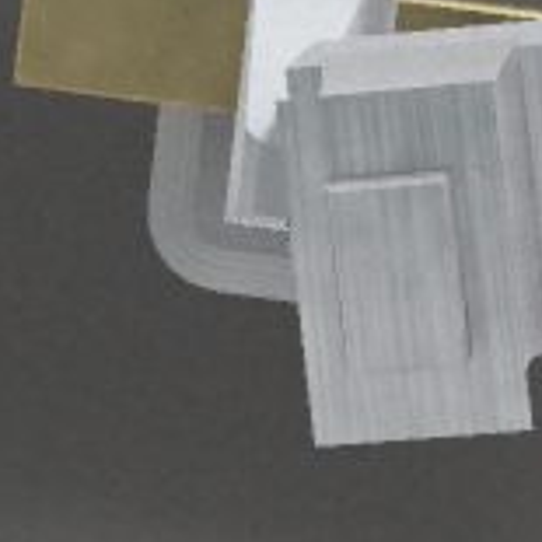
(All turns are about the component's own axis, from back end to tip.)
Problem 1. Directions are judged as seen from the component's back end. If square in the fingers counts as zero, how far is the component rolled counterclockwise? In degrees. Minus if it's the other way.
-13

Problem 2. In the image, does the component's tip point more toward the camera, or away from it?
Toward

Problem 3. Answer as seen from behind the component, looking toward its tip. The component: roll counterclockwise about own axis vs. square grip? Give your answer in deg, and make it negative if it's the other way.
-13
